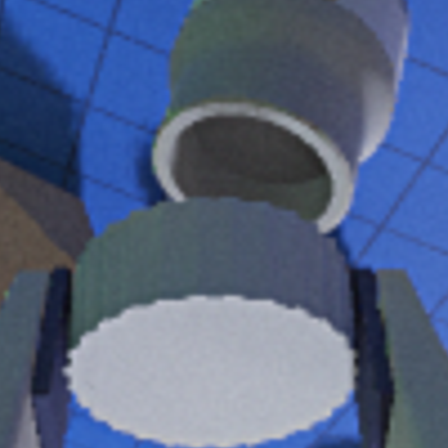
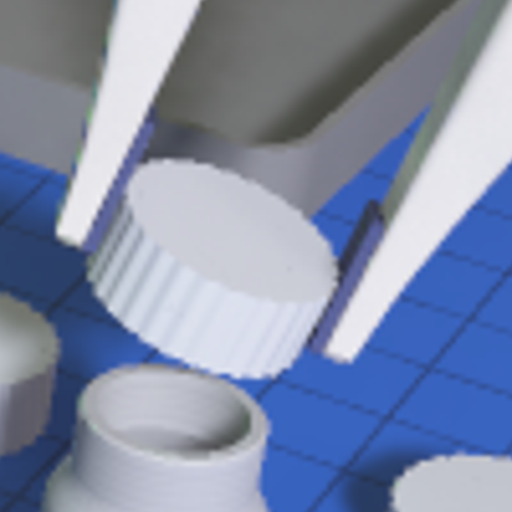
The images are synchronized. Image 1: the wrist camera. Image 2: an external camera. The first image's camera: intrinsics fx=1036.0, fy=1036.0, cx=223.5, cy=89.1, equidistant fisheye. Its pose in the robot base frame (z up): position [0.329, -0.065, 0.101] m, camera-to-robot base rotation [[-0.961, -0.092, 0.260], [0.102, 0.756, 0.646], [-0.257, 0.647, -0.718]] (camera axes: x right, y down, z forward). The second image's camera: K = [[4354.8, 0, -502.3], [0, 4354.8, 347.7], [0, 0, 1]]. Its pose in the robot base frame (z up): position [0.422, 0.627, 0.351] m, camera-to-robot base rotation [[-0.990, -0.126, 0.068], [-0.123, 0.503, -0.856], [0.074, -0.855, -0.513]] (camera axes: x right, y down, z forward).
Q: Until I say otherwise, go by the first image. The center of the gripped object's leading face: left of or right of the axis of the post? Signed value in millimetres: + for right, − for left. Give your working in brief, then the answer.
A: Leading end at (211, 286), post at (249, 177)
Gap along the axis ≈ 19.6 mm
Pushed straight on, it lands at (248, 179)
Its miss has a component of 1.1 px left
Scale that way ≈ 7.06 px/mm
Offset = 1.1 / 7.06 = 0.2 mm
=> -0.2
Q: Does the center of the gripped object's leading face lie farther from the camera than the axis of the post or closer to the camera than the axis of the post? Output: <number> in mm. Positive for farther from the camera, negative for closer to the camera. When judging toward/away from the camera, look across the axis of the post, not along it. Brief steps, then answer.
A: The first image: leading end at (211, 286), post at (249, 177)
The second image: leading end at (192, 304), post at (174, 411)
Let g be the gap along the axis, d the offset away from the first image's camera, and s the offset to the right in the first image
s ≈ -0.2 mm
In the first image it looks 14.9 mm out along the axis: 0.75 g + 0.67 d = 14.9
In the second image it looks 16.6 mm out along the axis: 0.86 g - 0.5 d - 0.11 s = 16.6
Solving: g = 19.5 mm, d = 0.4 mm
=> +0.4
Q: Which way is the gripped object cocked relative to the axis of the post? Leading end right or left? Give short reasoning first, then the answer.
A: Leading end at (211, 286)
10 mm back along its center line: (212, 350)
If it were straight, that would be at (190, 348)
The difference has a component of 21.9 px right
At about 8.1 px/mm, that's 21.9 / 8.1 = 2.7 mm
Its back end leans asin(2.7 / 10) = 16° that way, so its leading end points left
=> left
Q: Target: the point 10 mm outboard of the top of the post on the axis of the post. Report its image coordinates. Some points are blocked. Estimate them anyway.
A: (232, 230)
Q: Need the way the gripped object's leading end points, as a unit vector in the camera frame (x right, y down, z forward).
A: [-0.02, -0.68, 0.74]
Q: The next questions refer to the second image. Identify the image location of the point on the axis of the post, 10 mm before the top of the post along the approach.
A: (184, 356)
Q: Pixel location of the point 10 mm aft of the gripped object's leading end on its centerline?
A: (220, 253)
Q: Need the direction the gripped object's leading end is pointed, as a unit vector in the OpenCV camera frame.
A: [-0.34, 0.77, 0.54]
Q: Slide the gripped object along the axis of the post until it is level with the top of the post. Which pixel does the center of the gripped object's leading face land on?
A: (172, 412)
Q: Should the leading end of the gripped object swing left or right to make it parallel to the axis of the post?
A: right
